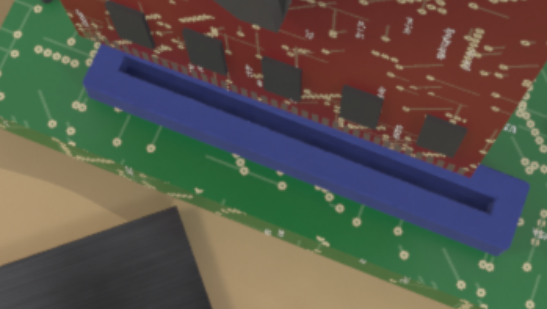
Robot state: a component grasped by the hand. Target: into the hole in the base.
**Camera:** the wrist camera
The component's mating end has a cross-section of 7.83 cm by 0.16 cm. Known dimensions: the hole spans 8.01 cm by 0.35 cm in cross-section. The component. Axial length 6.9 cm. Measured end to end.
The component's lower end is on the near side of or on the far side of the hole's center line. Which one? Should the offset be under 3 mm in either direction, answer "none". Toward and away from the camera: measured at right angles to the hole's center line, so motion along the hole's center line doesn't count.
none
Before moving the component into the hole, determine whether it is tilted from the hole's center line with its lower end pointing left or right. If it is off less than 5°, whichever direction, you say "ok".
ok
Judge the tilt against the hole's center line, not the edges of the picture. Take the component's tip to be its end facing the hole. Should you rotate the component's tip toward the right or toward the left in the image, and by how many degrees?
Toward the left, 3°
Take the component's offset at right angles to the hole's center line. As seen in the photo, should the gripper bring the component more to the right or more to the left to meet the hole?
It should bring it more to the right.
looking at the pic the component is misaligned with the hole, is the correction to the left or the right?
to the right
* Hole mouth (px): x=304, y=132
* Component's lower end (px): x=270, y=101
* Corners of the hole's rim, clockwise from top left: x=124, y=55, x=495, y=198, x=490, y=213, x=117, y=69
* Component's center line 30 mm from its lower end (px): x=264, y=33
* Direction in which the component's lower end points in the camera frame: [0.04, 0.27, 0.96]
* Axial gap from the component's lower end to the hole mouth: 14.0 mm
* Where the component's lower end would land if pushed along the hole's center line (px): x=268, y=126
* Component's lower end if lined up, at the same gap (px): x=308, y=108
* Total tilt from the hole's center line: 3°
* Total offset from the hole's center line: 7.3 mm
